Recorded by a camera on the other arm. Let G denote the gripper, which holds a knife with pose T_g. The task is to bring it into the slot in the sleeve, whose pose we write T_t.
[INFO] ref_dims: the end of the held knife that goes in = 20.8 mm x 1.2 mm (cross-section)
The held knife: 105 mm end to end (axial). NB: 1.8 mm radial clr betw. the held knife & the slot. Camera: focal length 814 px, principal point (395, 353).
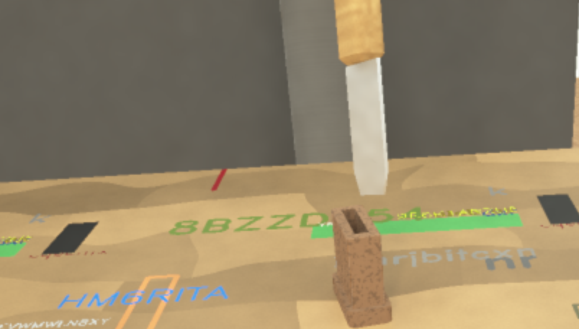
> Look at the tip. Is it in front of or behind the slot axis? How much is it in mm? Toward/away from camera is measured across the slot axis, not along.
in front, 7.5 mm
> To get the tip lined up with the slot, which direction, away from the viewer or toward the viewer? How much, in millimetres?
away, 7.5 mm
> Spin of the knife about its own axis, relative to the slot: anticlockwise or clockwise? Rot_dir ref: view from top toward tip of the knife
anticlockwise
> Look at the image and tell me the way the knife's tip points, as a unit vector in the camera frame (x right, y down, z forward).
[0.07, 0.97, 0.23]
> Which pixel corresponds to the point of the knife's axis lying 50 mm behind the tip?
(360, 36)
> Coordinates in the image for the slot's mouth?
(354, 220)
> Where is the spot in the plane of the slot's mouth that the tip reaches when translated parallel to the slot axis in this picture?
(375, 227)
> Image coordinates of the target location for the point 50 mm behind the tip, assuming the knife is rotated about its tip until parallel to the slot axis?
(361, 36)
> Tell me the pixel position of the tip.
(372, 194)
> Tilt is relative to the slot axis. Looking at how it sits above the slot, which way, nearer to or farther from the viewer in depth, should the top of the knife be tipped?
Toward the viewer
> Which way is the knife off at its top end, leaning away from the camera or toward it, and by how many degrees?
Away from the camera, 17.1°
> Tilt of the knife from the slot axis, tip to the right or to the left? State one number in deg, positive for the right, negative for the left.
0.2
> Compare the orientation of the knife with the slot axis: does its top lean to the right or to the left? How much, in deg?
left, 0.2 deg
